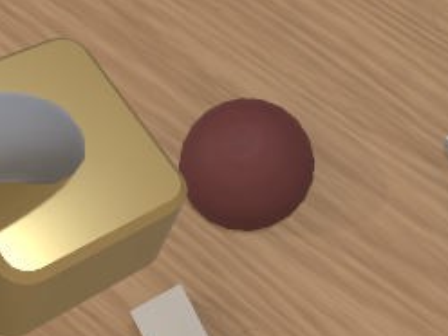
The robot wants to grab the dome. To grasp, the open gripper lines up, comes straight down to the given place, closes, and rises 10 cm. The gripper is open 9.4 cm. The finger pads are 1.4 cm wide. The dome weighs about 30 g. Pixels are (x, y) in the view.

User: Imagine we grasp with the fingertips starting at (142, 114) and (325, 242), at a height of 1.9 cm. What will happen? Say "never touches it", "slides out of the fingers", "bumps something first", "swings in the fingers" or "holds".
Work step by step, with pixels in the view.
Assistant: Way in: clear.
The fingers overlap it by 1.0 cm from their tips.
They meet a corner or a slope.
That's too steep for friction to hold.
Answer: slides out of the fingers
